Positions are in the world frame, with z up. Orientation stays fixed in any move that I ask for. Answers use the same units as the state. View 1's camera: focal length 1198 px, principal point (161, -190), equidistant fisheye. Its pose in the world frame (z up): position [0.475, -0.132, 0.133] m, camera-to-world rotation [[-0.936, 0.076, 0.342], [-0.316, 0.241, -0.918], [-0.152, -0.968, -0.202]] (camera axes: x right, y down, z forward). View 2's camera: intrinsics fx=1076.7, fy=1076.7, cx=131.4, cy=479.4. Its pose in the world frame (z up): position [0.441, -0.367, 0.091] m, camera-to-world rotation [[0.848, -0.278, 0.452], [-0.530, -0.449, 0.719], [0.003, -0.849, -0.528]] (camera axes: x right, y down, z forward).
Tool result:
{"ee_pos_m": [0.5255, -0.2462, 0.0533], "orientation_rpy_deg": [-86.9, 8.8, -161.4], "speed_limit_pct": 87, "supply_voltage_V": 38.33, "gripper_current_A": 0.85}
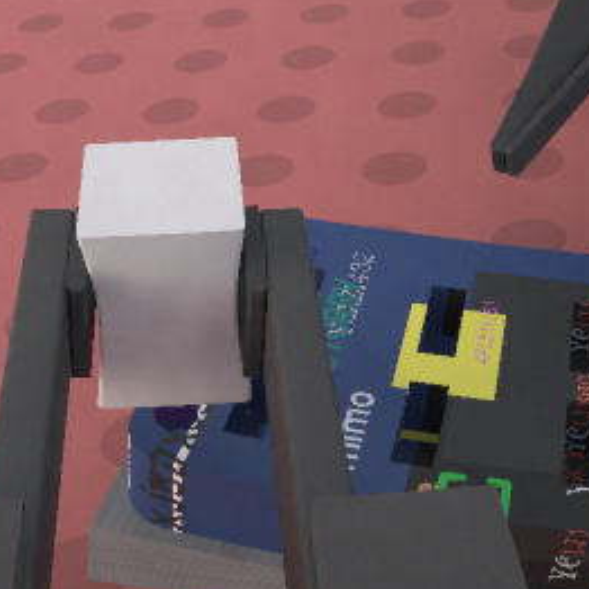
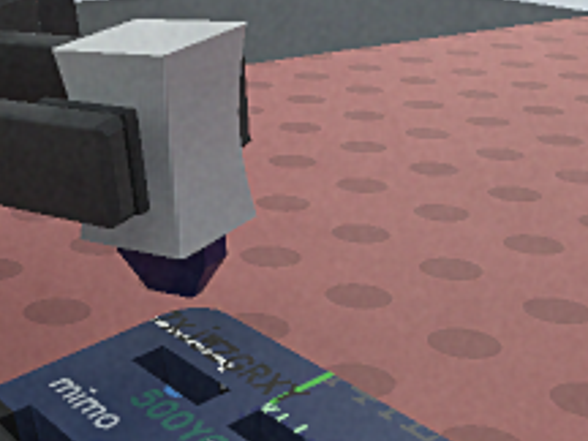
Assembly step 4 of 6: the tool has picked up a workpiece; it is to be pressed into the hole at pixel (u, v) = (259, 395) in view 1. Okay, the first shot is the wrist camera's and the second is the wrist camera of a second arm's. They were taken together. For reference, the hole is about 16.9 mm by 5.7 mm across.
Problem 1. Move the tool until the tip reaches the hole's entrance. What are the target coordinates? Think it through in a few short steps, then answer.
Now at [0.5255, -0.2462, 0.0533]
Move by [-0.0069, -0.0117, -0.0071]
x: 0.5255 - 0.0069 = 0.5186
y: -0.2462 - 0.0117 = -0.2579
z: 0.0533 - 0.0071 = 0.0462
Final answer: [0.5186, -0.2579, 0.0462]
